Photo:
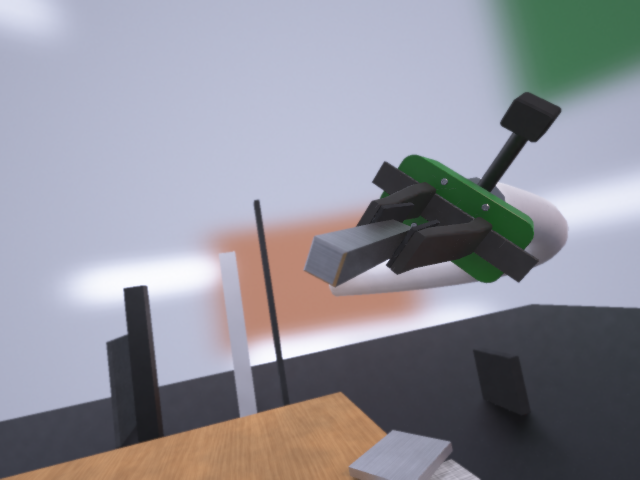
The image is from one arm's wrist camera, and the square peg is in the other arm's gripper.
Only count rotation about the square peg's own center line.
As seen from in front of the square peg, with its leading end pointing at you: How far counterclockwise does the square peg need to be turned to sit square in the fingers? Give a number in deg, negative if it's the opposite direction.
-13

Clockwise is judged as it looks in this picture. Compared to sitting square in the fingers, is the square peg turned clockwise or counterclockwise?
counterclockwise

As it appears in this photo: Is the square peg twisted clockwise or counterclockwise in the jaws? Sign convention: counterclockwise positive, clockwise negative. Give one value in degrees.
13

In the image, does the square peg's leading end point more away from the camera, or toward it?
toward

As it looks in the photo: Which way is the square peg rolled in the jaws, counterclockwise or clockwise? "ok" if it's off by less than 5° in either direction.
counterclockwise
